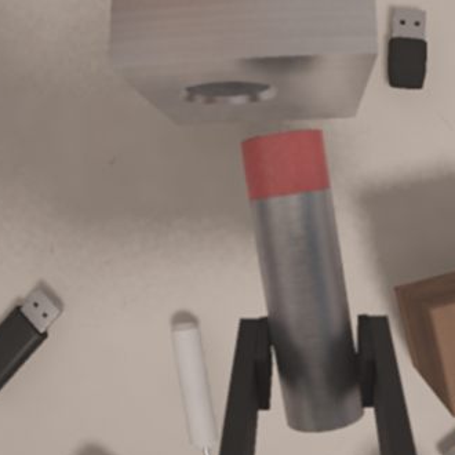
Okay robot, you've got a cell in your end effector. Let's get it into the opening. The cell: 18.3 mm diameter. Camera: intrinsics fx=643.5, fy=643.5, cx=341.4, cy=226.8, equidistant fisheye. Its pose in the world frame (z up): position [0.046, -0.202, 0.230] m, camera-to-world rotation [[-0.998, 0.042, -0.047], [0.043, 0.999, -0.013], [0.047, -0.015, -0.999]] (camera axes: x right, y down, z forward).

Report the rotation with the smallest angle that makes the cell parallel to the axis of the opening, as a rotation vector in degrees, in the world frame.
[5, 0, -6]
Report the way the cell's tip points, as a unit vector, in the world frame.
[0.11, -0.99, 0.09]
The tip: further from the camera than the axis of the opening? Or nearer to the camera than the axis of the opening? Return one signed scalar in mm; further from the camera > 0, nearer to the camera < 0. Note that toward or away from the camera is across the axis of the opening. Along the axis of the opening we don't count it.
3.5
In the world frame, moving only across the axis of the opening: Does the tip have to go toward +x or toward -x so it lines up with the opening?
+x
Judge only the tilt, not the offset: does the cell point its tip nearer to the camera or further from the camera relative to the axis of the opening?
nearer
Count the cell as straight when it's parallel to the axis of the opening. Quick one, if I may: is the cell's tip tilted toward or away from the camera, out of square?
Toward
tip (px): [281, 135]
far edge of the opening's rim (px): [229, 102]
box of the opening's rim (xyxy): [184, 83, 271, 103]
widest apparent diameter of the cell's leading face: 83 px
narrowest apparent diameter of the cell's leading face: 7 px
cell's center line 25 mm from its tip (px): [298, 248]
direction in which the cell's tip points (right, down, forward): [-0.15, -0.99, -0.08]
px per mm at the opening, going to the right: 4.7
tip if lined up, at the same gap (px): [228, 134]
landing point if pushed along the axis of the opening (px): [279, 95]
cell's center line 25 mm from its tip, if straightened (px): [285, 250]
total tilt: 8 deg
